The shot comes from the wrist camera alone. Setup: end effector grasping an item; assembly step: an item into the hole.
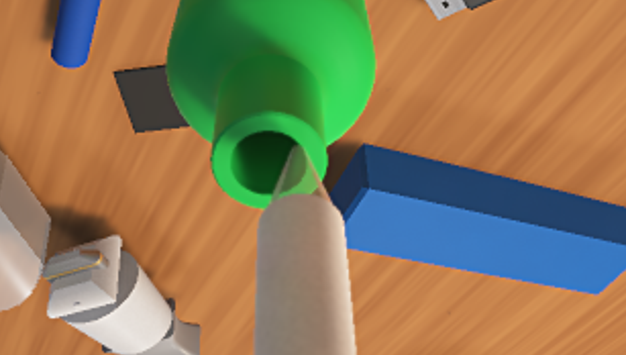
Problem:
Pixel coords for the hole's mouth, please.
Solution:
(268, 163)
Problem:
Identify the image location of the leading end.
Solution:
(298, 151)
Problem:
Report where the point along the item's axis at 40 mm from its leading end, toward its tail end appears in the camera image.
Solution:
(304, 347)
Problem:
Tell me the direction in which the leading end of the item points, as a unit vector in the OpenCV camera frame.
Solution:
[-0.03, -0.60, 0.80]
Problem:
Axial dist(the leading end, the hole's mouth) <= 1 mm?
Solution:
Yes
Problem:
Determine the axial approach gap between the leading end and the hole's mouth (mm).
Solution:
0.2 mm
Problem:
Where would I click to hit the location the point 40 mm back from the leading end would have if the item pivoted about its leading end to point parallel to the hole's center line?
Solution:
(304, 349)
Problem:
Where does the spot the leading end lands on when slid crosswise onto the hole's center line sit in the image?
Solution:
(268, 164)
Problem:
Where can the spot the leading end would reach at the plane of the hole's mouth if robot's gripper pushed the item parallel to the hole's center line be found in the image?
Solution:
(298, 150)
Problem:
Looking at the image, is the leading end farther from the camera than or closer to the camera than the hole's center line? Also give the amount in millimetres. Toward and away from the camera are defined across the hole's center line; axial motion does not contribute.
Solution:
Closer, 2.2 mm
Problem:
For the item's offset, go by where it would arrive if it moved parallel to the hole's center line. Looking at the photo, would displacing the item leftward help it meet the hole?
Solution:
Yes
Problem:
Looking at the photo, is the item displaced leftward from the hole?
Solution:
No
